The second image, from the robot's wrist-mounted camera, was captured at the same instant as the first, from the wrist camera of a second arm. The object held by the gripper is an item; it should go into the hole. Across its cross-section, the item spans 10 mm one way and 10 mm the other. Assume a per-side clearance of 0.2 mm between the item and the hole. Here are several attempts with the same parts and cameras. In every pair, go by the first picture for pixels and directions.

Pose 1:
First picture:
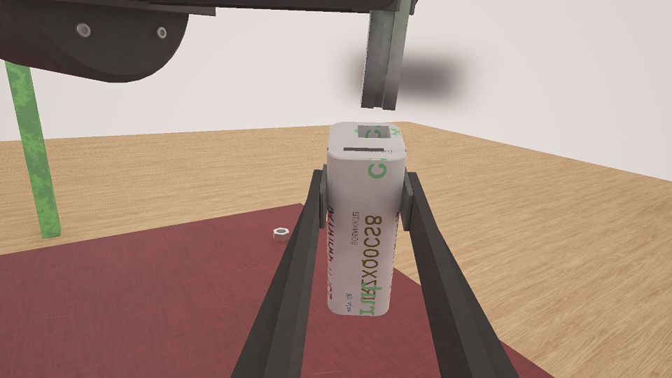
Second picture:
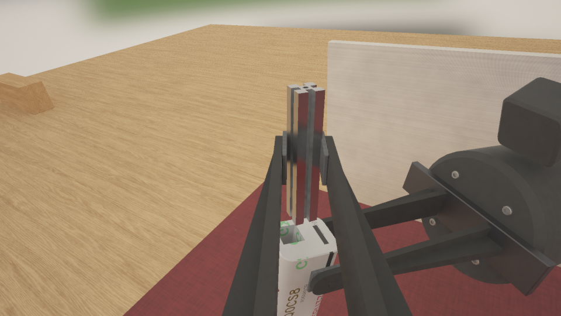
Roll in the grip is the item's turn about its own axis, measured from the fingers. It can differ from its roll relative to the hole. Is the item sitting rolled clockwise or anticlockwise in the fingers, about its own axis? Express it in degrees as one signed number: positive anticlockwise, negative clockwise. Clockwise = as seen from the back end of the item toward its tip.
23
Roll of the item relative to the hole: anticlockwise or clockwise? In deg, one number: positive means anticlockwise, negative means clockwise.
-1
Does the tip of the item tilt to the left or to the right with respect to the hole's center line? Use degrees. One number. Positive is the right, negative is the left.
-3
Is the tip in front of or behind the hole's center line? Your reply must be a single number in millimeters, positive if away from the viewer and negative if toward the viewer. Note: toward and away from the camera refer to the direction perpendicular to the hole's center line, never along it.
-4.0
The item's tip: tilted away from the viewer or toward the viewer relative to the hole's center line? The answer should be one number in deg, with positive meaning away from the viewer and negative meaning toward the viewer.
-8
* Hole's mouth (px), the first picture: [373, 131]

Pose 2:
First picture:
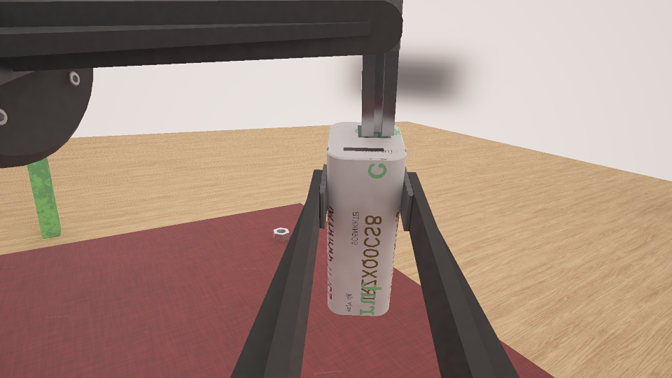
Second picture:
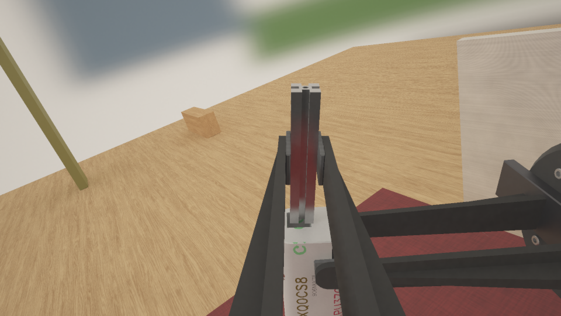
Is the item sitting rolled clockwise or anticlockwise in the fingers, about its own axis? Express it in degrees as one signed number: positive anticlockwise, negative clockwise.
0
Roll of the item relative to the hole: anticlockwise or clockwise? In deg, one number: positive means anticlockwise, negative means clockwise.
-1
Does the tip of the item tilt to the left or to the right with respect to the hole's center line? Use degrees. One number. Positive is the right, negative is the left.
2
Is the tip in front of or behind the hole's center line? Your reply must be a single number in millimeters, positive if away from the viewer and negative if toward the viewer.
-1.2
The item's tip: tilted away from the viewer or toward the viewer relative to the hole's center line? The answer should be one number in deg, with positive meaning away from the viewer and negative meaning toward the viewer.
3
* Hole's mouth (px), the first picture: [373, 131]
